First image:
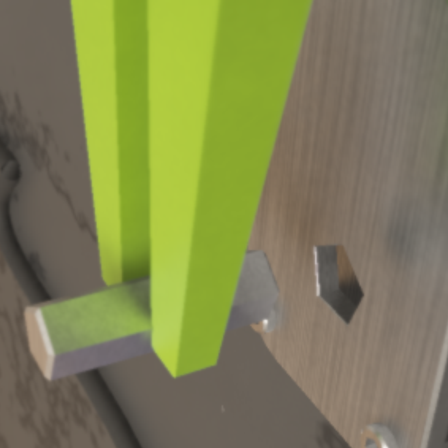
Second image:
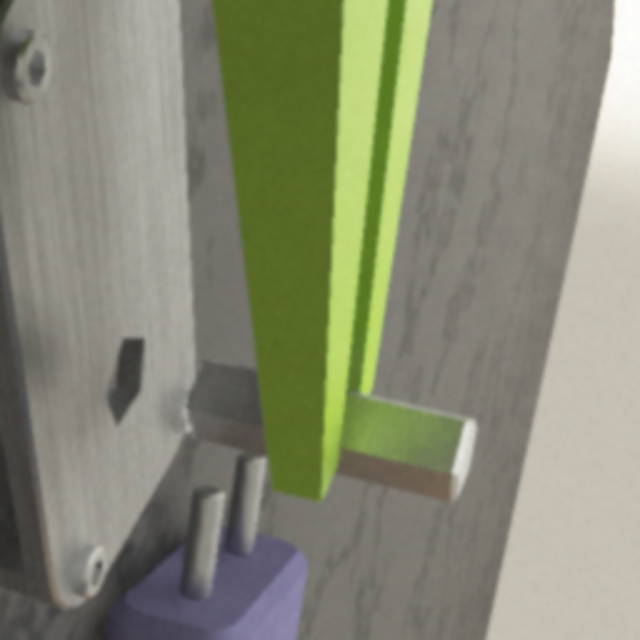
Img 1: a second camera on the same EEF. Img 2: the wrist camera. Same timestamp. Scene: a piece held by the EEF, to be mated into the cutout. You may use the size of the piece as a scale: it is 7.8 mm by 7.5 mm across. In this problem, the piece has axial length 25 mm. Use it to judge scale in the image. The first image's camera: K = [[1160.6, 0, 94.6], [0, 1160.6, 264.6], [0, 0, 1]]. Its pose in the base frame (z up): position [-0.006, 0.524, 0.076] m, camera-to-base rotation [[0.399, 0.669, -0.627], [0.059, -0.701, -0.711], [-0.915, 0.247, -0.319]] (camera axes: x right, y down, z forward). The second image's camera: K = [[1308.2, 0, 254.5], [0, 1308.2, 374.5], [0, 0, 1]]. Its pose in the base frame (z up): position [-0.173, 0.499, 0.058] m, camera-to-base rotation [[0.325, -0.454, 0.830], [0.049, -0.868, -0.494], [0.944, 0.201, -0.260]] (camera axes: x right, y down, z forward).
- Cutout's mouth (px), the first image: (336, 281)
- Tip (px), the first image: (262, 280)
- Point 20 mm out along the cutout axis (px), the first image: (169, 331)
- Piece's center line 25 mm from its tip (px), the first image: (38, 340)
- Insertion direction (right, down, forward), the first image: [0.92, -0.25, 0.32]
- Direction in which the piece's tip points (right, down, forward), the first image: [0.93, -0.23, 0.30]
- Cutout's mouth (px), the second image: (127, 378)
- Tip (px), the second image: (199, 394)
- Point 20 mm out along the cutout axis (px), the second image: (326, 422)
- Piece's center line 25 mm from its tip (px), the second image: (464, 457)
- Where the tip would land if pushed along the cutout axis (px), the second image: (118, 376)
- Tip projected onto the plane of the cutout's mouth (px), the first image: (329, 261)
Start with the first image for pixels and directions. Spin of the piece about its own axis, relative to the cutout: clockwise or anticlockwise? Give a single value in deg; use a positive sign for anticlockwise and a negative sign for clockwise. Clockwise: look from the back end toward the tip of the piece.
-1
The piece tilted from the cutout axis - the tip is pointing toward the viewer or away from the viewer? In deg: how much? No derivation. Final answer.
Toward, 1°
